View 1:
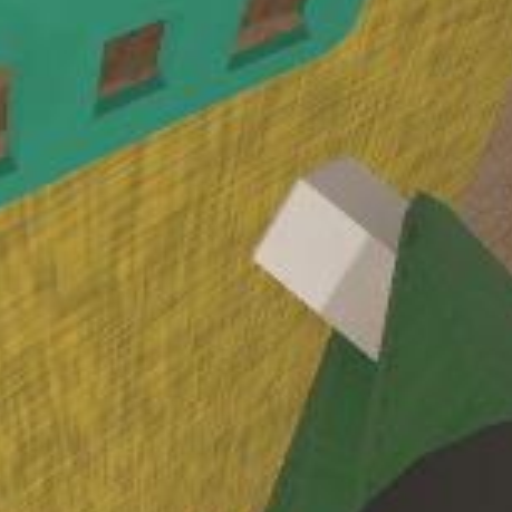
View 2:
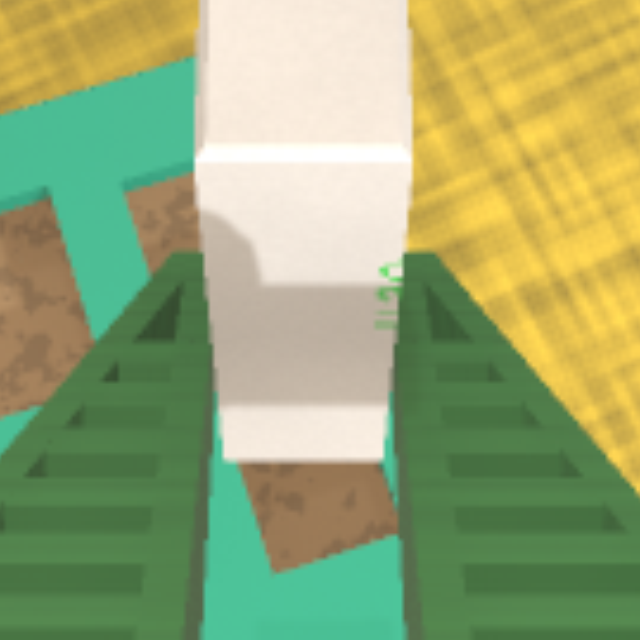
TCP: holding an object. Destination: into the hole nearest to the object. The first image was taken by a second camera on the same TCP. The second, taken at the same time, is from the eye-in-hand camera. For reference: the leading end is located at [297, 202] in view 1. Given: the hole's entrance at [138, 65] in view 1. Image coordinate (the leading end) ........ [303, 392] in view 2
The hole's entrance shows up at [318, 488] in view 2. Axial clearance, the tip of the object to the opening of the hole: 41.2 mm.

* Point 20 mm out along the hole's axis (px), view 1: [210, 130]
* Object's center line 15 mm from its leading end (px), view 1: [367, 259]
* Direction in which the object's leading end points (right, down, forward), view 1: [-0.77, -0.63, 0.13]
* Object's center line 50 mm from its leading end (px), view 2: [303, 135]
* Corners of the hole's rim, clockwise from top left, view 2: [232, 445], [361, 403], [406, 531], [273, 575]
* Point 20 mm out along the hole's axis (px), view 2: [315, 446]
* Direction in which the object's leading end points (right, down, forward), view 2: [0.00, 0.47, 0.88]
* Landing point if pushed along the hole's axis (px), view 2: [311, 487]
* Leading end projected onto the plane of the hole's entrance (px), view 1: [140, 61]
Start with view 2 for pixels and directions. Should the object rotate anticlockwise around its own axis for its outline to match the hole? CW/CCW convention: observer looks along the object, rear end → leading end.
Yes
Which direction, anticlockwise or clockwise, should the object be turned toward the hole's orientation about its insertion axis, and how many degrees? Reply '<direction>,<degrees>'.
anticlockwise,18.0
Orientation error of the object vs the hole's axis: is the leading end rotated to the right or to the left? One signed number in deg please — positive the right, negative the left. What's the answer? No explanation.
-1.6
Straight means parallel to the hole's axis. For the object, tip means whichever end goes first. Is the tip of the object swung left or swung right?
It's swung left.
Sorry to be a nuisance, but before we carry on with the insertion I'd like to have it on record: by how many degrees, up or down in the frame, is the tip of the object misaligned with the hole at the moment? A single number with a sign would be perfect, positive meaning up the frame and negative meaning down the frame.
-7.7°
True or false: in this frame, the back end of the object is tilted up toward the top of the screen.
True
